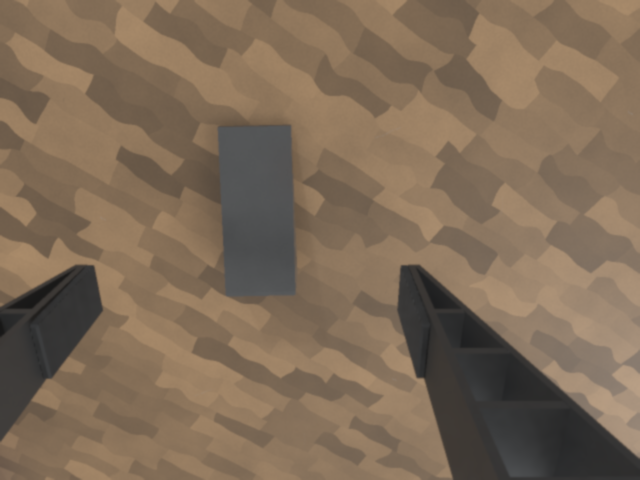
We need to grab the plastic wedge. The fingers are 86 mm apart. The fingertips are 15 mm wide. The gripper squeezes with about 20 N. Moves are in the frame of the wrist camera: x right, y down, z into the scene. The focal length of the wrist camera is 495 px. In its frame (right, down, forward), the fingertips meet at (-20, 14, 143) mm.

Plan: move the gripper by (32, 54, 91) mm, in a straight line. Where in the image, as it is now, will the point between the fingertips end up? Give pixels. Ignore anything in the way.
(345, 383)

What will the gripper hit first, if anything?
Nothing
